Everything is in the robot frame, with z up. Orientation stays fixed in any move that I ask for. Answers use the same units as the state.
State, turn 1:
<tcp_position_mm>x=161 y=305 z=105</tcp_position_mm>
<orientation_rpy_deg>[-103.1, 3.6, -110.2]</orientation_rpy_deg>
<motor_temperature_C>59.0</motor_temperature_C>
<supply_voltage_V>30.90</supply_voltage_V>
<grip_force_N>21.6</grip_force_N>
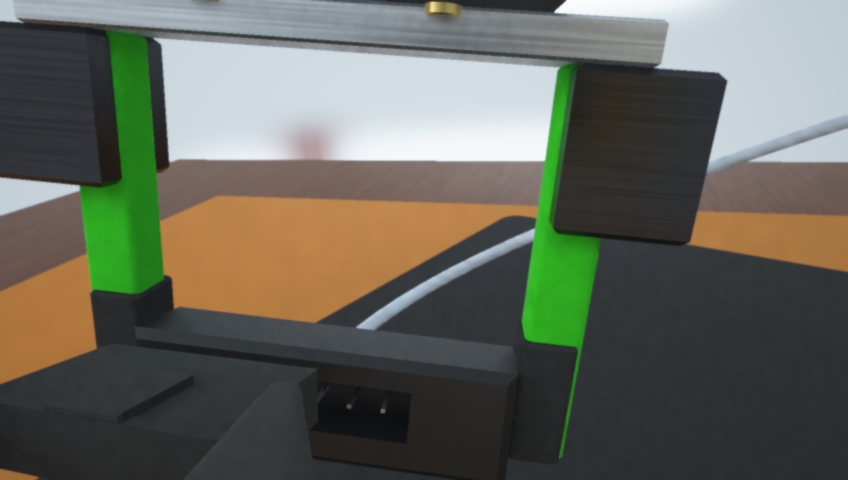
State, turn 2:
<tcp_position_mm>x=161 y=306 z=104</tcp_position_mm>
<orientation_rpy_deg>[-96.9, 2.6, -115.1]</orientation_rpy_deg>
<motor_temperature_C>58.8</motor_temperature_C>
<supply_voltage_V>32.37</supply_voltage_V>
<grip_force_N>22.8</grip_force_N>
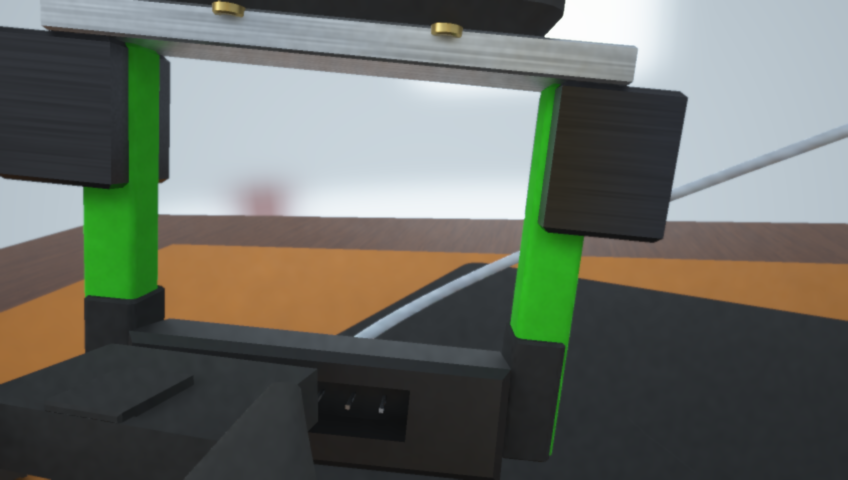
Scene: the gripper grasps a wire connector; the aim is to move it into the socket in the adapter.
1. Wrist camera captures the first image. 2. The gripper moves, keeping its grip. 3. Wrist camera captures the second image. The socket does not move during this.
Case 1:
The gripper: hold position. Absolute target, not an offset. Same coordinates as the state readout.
x=161 y=306 z=104
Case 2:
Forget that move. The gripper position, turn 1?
x=161 y=305 z=105
